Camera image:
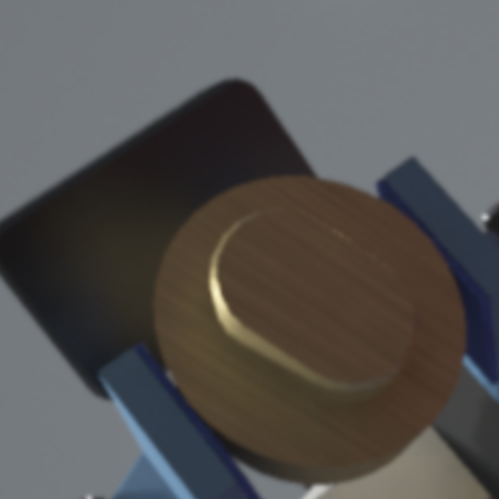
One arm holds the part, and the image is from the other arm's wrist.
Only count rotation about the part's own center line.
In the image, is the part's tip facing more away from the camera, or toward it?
Toward

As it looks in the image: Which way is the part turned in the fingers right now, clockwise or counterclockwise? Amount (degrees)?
19.9° counterclockwise
